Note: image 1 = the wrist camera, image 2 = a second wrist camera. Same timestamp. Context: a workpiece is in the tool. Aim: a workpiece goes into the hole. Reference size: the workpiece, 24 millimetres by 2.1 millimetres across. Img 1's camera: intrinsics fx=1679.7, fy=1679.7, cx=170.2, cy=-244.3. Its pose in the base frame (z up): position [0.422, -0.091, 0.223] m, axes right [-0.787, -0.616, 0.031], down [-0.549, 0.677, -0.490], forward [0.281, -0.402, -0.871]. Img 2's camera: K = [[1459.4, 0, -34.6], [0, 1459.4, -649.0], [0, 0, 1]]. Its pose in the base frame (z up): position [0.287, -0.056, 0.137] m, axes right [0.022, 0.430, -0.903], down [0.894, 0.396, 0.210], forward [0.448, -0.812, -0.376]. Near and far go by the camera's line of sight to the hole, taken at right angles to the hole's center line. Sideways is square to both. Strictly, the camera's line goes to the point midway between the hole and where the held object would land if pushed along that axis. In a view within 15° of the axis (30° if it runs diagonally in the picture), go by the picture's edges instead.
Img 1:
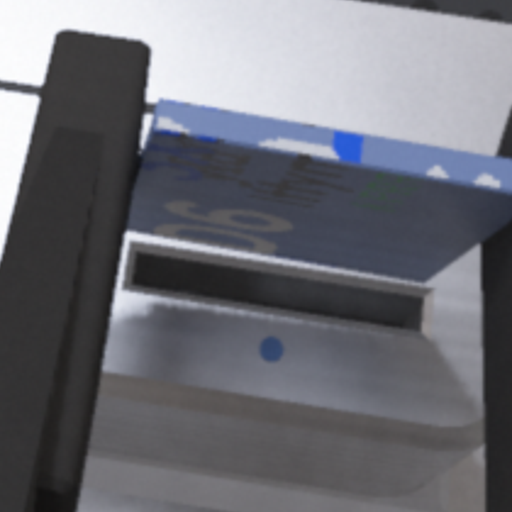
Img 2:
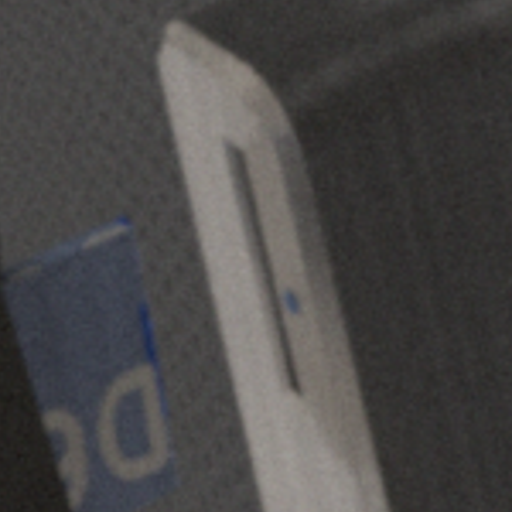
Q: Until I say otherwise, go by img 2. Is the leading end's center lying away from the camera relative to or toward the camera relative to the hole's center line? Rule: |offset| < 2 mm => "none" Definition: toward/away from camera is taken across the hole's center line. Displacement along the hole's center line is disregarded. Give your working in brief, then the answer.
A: Img 2: leading end at (151,349), hole at (263,275)
Img 1: leading end at (273,244), hole at (278,289)
Let g be the gap along the axis, d the offset away from img 2's camera, and s the offset downward in img 2
s ≈ 0.9 mm
In img 2 it looks 12.4 mm out along the axis: 0.93 g + 0.36 d = 12.4
In img 1 it looks -1.7 mm across the axis (right is positive): -0.78 d - 0.62 s = -1.7
Solving: g = 12.8 mm, d = 1.5 mm
Answer: none
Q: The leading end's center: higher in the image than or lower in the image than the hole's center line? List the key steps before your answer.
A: Leading end at (151,349), hole at (263,275)
Gap along the axis ≈ 12.7 mm
Pushed straight in, it lands at (264,288)
Its miss has a component of 11.5 px down in the image
Scale that way ≈ 12.42 px/mm
Offset = 11.5 / 12.42 = 0.9 mm
Answer: lower
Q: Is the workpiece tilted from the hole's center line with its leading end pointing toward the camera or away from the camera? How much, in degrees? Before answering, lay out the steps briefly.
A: If it were straight, the workpiece would be seen about 73° from end-on
It's seen about 69° from end-on
Its tail end leans 73 - 69 = 4° toward the camera, so its leading end points away from the camera
Answer: 4 degrees away
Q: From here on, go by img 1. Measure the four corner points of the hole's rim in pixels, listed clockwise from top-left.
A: (135,249), (425,295), (423,330), (130,283)
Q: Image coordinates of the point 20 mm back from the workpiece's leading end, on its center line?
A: (316,189)
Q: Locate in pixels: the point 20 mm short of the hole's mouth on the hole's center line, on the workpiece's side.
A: (301,231)
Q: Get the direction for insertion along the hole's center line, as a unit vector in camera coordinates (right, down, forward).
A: [-0.03, 0.49, 0.87]
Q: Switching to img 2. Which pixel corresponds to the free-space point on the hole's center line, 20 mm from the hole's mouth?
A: (82,373)
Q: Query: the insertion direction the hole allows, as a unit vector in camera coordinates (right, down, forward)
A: [0.90, -0.21, 0.38]
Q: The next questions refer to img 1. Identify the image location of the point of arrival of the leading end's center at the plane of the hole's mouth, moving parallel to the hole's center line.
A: (260,279)
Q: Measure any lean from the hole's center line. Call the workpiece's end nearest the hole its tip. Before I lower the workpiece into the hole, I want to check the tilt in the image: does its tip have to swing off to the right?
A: Yes
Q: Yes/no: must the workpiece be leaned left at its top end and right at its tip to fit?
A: yes
